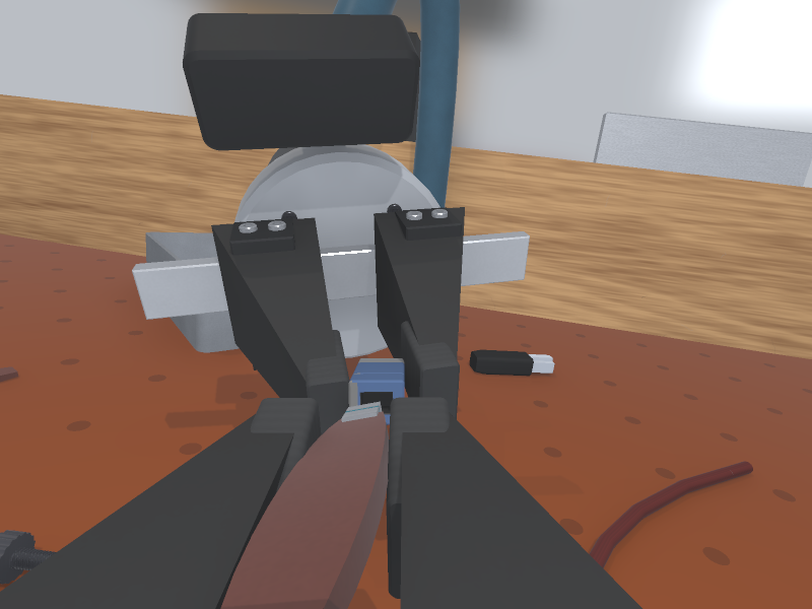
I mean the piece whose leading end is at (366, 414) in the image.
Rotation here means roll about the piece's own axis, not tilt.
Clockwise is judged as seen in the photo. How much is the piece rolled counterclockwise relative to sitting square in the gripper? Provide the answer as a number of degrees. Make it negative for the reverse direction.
10

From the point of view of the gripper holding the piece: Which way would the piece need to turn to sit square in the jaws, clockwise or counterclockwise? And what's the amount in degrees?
10° clockwise

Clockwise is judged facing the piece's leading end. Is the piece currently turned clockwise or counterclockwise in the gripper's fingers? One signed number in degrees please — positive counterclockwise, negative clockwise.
-10
